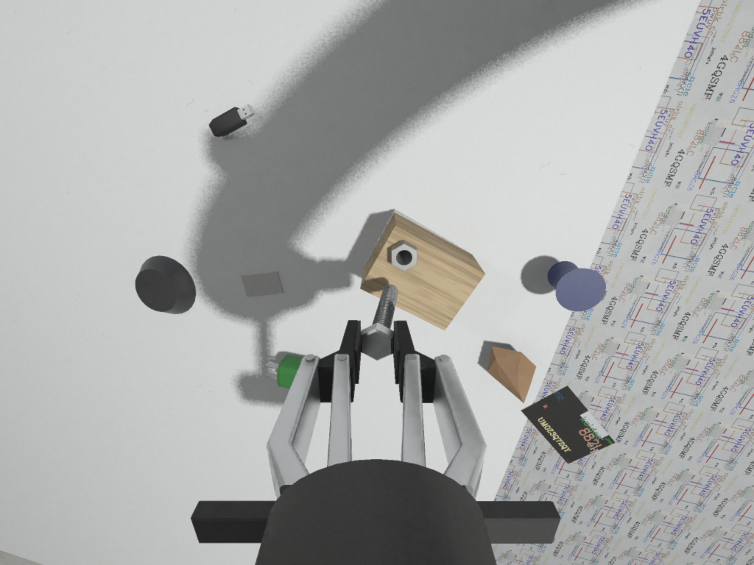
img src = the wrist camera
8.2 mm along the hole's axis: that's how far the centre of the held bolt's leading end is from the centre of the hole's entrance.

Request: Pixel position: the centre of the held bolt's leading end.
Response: (390, 291)
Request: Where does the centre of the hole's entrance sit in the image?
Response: (404, 257)
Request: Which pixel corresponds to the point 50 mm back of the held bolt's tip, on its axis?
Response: (382, 323)
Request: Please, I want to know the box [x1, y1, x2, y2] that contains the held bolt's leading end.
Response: [383, 284, 398, 297]
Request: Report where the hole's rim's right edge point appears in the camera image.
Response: (412, 257)
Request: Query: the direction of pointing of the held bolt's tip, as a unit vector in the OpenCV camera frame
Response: [0.14, -0.39, 0.91]
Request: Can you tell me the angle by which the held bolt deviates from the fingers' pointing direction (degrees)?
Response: 8°
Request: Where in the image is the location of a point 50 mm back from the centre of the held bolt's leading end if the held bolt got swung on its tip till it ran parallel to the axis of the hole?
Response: (390, 324)
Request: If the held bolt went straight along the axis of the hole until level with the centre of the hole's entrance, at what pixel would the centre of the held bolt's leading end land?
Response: (390, 286)
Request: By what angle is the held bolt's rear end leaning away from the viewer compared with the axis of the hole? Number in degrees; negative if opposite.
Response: -1
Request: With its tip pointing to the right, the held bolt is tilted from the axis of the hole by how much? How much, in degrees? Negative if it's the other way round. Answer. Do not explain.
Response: 6
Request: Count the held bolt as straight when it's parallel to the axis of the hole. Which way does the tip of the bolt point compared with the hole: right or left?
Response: Right
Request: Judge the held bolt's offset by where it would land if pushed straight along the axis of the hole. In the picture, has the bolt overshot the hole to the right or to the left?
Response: It has overshot to the left.
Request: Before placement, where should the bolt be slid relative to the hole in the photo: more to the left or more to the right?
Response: It should be slid more to the right.
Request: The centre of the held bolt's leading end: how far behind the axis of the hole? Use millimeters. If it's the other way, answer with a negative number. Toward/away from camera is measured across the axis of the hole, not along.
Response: 23.6
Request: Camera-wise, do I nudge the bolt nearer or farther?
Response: nearer
